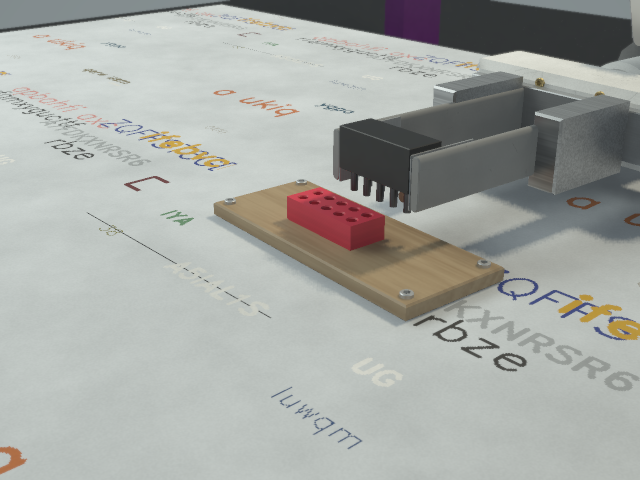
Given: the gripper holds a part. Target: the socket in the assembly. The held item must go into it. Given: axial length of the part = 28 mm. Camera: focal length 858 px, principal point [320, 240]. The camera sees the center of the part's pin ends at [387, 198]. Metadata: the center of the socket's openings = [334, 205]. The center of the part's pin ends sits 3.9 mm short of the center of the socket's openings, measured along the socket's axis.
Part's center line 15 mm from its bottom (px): [388, 163]
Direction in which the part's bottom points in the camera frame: [0.00, 0.91, 0.40]
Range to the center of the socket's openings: 35.3 cm
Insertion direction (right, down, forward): [0.00, 0.91, 0.40]
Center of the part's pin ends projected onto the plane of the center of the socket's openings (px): [386, 207]
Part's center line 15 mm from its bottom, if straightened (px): [388, 163]
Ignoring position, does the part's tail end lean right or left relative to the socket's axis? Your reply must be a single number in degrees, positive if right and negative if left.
0.0
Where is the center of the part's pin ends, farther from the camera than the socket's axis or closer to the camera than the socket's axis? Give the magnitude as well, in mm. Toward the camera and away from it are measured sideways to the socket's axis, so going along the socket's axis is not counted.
0.8 mm closer
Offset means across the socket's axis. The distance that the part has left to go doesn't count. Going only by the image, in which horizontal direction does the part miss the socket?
Rightward
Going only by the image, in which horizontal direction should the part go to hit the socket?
Leftward
